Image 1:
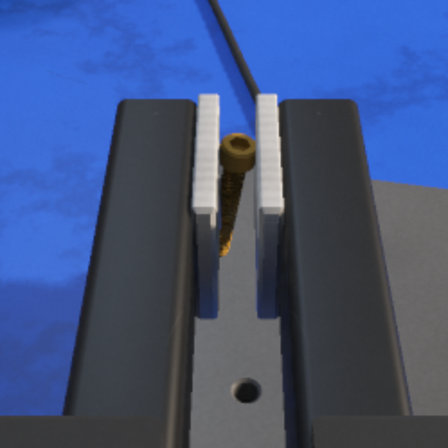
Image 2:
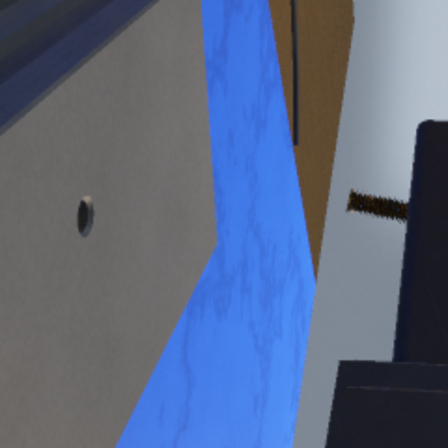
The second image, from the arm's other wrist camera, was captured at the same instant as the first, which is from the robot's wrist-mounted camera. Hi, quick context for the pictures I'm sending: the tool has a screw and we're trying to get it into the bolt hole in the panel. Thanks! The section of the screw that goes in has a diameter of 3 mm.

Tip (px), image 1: (217,249)
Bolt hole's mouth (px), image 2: (85,216)
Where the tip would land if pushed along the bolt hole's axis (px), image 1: (220,384)
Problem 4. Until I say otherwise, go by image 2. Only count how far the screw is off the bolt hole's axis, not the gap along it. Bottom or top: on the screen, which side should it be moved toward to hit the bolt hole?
bottom
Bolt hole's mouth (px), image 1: (246,390)
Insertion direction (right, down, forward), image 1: [0.00, 0.77, 0.64]
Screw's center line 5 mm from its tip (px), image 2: (391,209)
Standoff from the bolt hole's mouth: 30 mm
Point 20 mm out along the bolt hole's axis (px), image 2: (260,227)
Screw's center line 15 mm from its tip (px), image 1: (235,166)
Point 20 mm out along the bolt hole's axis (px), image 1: (247,305)
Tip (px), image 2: (348,200)
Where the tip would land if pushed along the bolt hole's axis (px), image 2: (82,183)
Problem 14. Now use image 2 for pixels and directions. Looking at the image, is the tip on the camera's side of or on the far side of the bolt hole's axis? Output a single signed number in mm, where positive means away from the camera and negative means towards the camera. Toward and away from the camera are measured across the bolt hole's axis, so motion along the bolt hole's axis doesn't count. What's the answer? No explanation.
-2
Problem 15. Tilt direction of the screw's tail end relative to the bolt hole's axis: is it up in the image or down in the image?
Down
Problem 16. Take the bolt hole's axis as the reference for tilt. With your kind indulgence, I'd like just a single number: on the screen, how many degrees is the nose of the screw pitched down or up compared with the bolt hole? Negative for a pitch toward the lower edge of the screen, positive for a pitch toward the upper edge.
+7.6°
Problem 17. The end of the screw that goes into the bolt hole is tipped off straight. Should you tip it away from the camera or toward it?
away
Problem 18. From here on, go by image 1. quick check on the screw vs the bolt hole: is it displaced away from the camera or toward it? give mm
away from the camera, 1 mm
